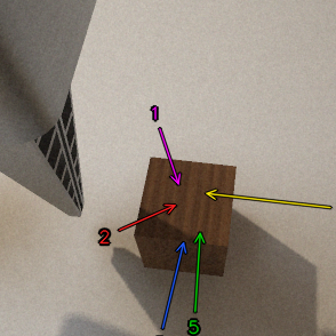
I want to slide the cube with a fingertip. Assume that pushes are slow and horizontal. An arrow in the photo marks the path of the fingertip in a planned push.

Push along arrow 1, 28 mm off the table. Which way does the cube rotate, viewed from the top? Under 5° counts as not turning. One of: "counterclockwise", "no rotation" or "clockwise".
no rotation
